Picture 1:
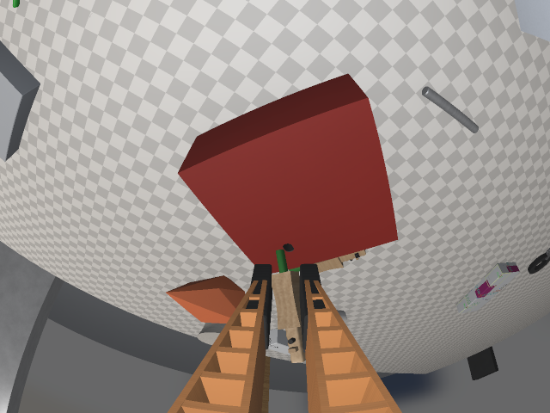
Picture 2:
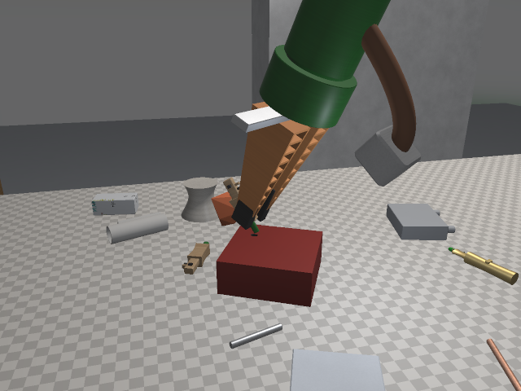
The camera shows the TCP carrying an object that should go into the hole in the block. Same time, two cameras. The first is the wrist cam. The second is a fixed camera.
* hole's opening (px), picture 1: (288, 247)
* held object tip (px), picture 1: (279, 250)
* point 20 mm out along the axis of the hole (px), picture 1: (288, 284)
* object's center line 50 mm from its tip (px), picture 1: (299, 355)
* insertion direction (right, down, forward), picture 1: [0.02, -0.68, 0.73]
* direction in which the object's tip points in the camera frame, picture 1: [-0.17, -0.93, 0.33]
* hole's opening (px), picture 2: (254, 235)
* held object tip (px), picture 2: (256, 231)
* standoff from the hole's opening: 1 mm
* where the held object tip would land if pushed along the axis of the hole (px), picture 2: (256, 233)
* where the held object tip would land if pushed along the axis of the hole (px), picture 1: (280, 248)
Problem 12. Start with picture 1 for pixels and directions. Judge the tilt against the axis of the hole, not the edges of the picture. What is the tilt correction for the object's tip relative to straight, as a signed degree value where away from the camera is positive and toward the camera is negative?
+27.8°
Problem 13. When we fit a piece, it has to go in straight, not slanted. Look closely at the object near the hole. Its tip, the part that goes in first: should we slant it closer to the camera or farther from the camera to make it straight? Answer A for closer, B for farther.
B
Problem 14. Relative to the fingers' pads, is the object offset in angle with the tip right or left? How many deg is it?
left, 10.2°
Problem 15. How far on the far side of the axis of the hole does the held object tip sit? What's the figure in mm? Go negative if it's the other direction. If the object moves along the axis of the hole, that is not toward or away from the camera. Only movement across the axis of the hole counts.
0
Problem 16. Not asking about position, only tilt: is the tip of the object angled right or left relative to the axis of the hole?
left
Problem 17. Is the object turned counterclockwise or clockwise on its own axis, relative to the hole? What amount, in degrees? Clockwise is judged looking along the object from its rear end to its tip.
Unclear from this view: somewhere between 22.0° clockwise and 12.0° counterclockwise. A closer look or another angle would help.
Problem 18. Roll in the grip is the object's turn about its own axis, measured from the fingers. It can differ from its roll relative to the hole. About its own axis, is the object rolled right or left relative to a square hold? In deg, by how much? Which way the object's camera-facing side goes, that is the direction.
Can't tell exactly from this view: somewhere between 37.0° left and 3.0° left. I'd look again from closer, or from another side.
